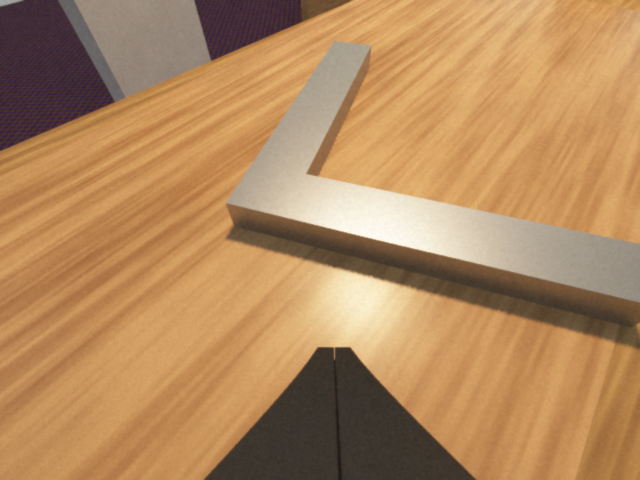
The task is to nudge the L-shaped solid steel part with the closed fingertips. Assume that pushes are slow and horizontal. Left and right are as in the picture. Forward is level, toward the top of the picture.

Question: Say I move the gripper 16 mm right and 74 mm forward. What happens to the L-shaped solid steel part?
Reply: It slides along with almost no turn.

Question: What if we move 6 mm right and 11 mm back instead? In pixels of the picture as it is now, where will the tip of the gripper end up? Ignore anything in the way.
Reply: (352, 394)
